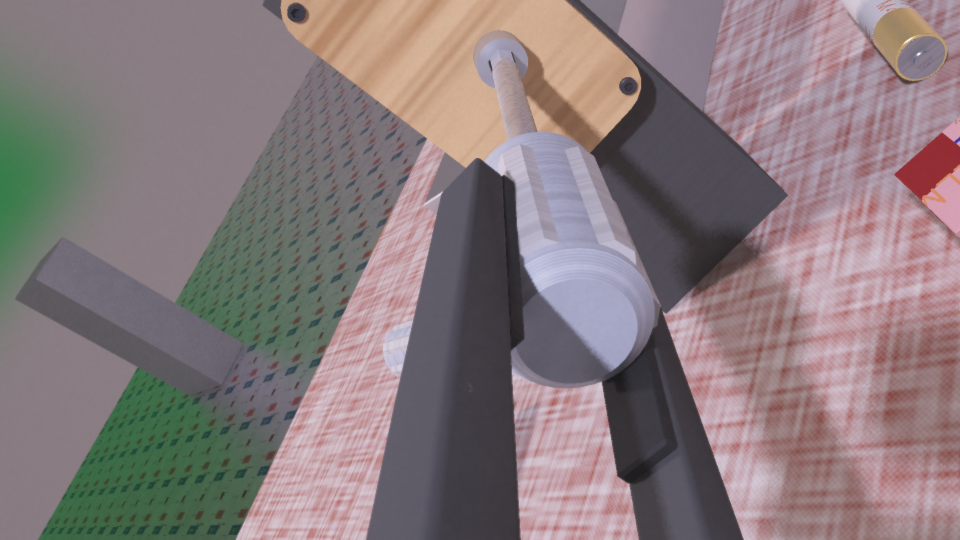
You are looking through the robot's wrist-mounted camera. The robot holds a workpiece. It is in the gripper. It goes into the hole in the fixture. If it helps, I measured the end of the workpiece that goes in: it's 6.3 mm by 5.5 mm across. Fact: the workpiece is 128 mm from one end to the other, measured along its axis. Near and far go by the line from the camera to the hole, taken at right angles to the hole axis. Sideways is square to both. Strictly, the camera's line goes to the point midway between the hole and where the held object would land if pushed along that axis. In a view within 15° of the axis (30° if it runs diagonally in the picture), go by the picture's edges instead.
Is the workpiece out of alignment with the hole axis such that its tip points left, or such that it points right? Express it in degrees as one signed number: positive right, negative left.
3

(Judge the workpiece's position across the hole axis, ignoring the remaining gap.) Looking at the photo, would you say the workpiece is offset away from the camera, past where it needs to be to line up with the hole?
No

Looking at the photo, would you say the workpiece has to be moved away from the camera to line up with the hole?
Yes
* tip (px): (502, 60)
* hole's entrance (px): (502, 64)
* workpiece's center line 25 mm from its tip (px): (510, 91)
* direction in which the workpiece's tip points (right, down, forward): [-0.06, -0.48, 0.87]
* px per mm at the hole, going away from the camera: 3.8
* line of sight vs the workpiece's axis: 17°

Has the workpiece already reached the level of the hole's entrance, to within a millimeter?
yes
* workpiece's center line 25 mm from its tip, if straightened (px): (517, 91)
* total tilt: 4°
